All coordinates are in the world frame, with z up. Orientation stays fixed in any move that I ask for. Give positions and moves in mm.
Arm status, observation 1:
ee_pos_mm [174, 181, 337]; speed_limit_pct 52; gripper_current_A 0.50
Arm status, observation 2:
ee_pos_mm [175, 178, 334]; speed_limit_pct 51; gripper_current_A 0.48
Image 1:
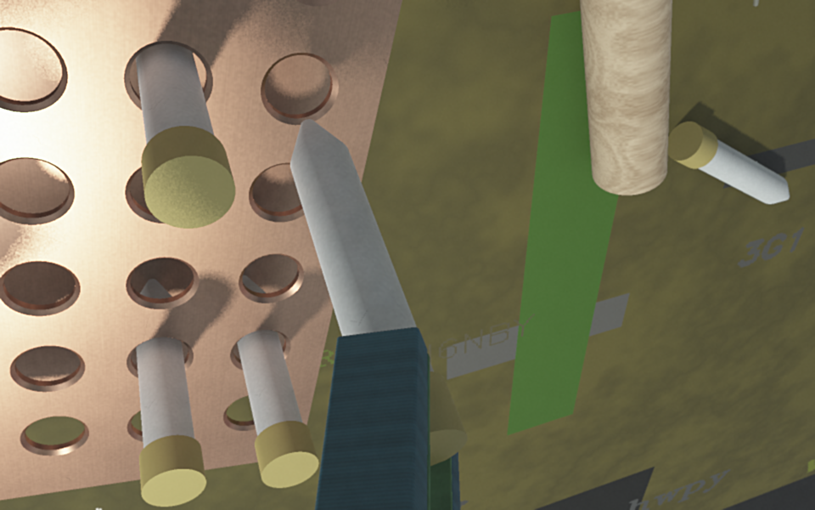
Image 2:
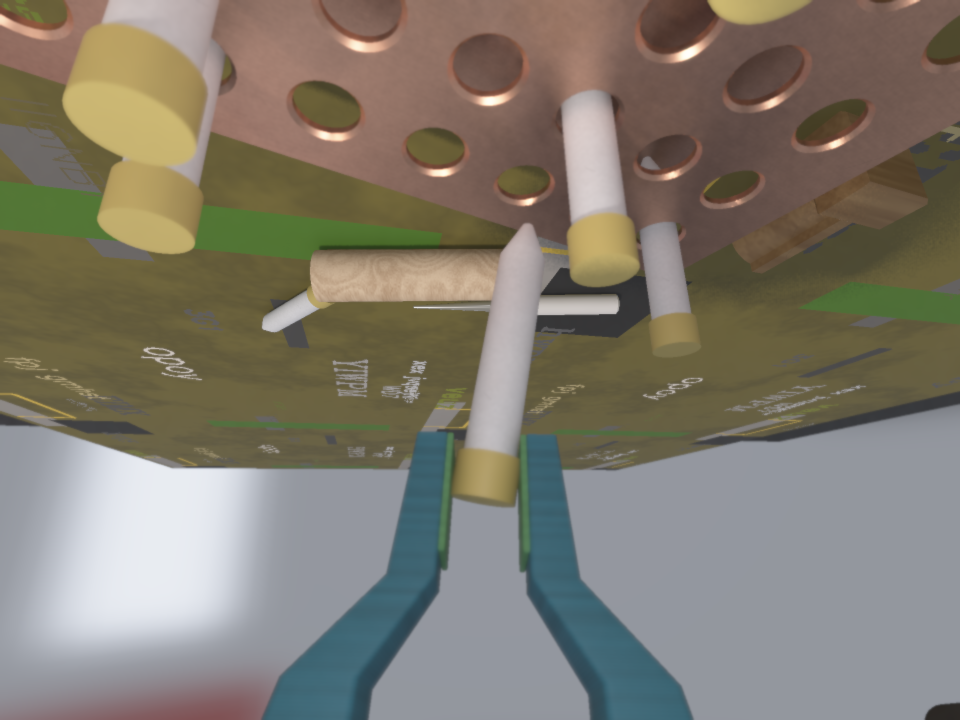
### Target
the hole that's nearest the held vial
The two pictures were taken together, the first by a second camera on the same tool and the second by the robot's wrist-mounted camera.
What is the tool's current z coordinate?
334 mm
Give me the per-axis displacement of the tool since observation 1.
[1, -3, -3]
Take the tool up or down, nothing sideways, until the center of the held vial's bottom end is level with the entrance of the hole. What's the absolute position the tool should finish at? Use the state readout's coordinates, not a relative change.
[175, 178, 321]
